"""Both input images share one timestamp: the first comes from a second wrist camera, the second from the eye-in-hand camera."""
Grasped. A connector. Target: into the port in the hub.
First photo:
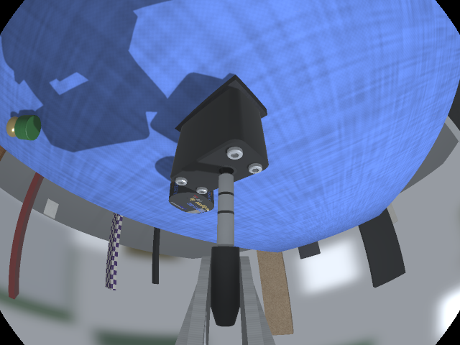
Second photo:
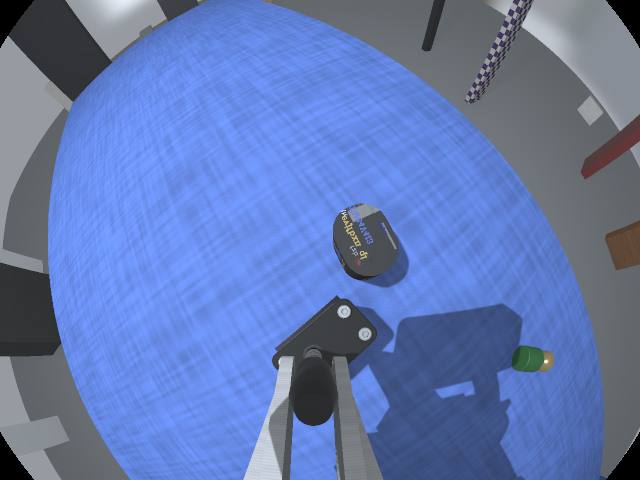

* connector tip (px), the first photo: [226, 175]
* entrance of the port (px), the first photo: [226, 171]
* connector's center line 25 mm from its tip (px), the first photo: [225, 234]
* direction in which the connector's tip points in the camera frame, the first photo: [0.00, -0.86, 0.52]
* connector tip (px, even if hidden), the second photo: [313, 355]
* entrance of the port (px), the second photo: [313, 354]
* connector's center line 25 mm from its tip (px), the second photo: [313, 368]
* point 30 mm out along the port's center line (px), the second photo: [313, 370]
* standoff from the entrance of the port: 2.2 mm
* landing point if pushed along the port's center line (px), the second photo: [313, 354]
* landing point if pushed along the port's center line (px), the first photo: [226, 171]
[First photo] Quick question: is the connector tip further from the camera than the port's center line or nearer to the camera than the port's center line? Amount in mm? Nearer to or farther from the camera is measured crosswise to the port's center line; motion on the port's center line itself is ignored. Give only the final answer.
0.0 mm
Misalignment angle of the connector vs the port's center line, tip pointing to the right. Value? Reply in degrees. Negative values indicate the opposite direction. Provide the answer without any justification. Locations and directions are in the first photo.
0
